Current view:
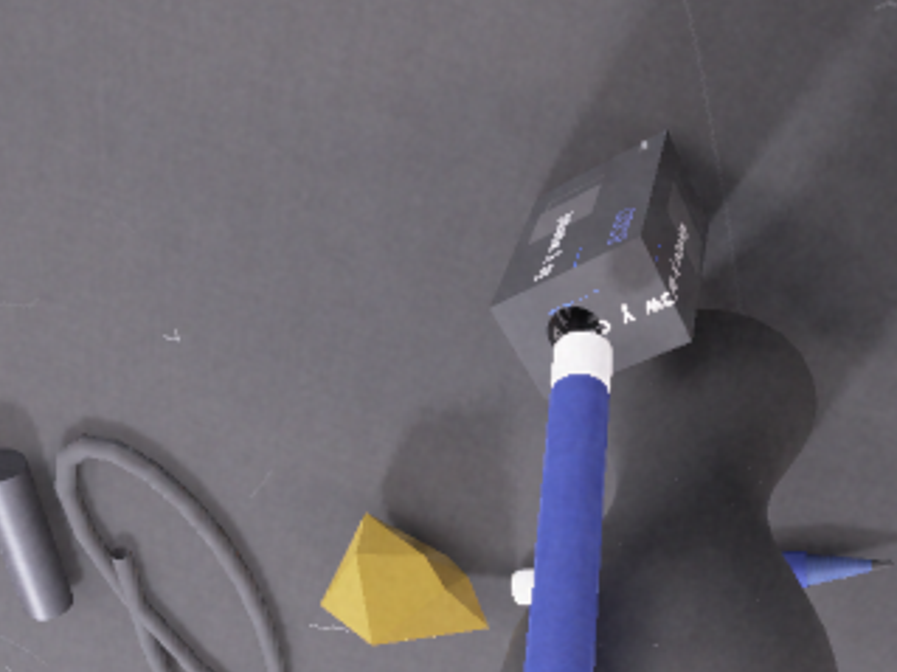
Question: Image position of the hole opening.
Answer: (575, 333)
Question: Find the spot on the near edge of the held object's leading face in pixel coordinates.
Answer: (589, 332)
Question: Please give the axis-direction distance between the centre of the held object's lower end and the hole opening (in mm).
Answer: 9.5
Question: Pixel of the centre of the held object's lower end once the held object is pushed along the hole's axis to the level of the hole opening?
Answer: (590, 322)
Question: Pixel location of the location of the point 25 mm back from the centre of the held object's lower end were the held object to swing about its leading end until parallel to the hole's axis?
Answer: (560, 427)
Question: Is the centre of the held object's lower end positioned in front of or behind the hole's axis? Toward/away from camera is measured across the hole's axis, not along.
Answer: In front
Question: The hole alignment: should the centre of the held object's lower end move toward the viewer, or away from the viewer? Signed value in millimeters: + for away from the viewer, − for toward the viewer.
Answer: 3.0
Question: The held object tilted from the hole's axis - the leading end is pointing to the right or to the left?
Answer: Left
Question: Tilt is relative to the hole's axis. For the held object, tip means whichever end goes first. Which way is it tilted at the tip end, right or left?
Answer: left
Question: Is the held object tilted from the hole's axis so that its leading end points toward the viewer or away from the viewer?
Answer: Toward
